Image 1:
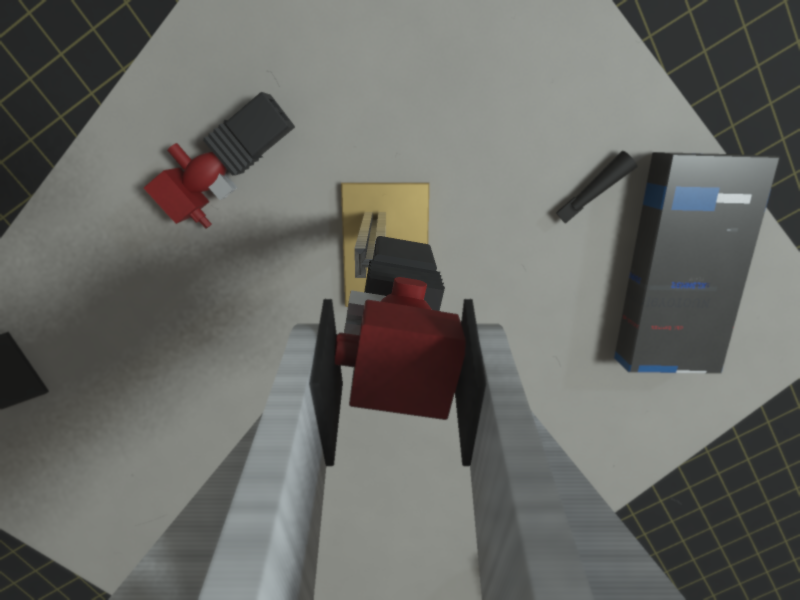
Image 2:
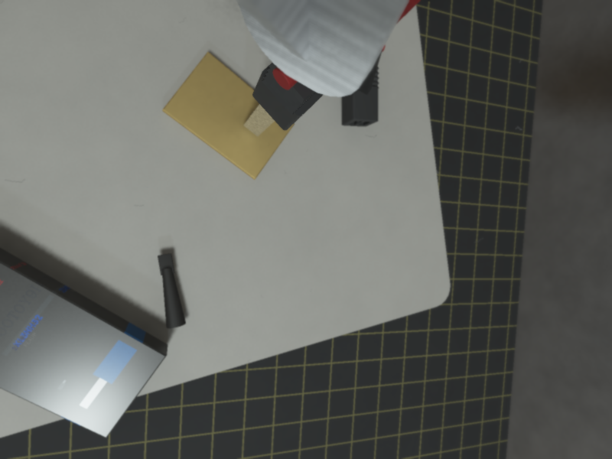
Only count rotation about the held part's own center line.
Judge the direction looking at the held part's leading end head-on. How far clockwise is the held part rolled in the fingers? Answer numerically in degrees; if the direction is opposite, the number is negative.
-10
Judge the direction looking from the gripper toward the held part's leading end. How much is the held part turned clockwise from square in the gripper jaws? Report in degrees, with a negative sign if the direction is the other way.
10
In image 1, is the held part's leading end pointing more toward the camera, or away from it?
away
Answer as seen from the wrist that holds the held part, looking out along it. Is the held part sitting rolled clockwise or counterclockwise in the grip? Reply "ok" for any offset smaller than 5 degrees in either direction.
clockwise
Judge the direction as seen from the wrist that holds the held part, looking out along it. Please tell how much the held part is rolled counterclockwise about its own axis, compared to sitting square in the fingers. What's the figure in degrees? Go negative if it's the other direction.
-10
